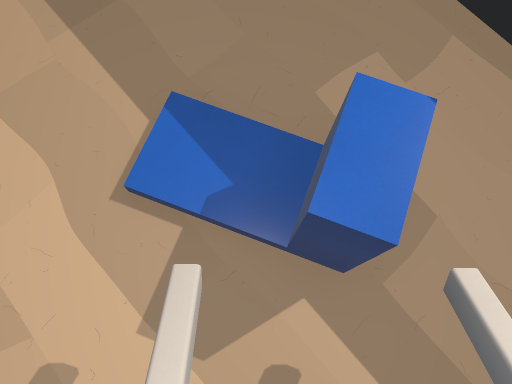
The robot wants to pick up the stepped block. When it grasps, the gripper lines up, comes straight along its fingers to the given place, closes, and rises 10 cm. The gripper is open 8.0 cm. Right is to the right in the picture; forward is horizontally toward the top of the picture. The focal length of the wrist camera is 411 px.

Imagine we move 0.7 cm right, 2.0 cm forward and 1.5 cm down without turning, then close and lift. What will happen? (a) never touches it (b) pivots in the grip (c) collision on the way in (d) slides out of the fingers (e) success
e

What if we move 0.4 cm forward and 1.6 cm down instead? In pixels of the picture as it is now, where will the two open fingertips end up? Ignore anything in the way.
[206, 267] and [422, 270]

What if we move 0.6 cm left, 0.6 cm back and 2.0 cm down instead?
[190, 296] and [406, 299]

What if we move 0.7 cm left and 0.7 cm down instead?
[182, 275] and [413, 278]

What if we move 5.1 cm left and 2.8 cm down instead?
[77, 280] and [283, 283]

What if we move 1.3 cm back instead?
[200, 314] and [450, 317]
